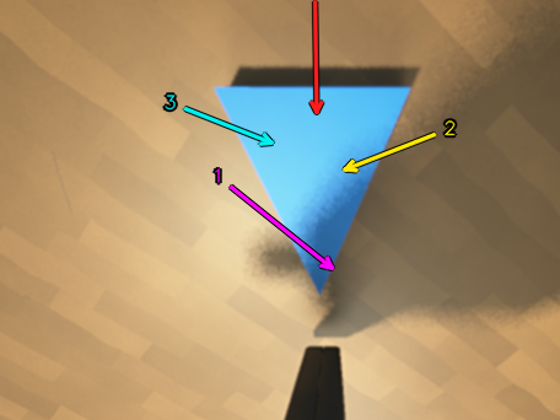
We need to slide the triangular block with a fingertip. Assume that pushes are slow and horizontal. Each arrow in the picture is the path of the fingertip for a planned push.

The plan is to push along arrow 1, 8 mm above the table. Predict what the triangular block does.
It slides, and turns counterclockwise by about 15° (seen from above).

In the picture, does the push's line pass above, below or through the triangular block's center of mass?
Below it

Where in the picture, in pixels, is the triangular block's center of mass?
(317, 163)

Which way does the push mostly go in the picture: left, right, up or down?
right
